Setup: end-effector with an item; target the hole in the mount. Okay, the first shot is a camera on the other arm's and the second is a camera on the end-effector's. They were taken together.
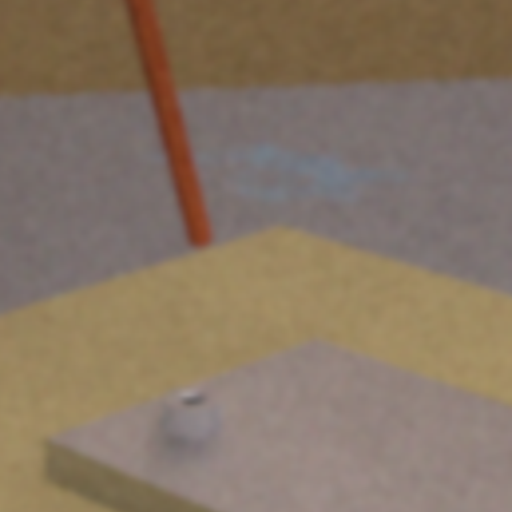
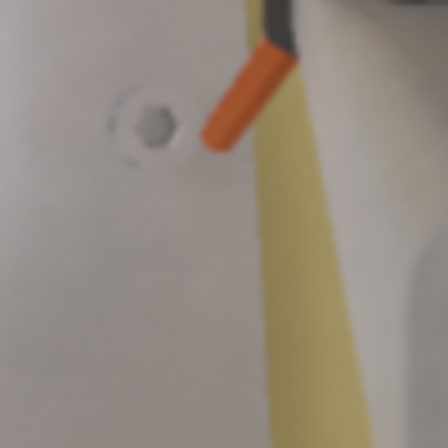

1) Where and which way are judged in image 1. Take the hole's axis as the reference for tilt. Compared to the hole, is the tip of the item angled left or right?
Right.
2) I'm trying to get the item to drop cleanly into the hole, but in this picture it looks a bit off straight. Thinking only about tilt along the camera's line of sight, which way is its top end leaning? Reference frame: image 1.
Toward the camera
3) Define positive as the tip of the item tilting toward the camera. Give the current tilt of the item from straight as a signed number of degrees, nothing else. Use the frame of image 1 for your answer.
-15
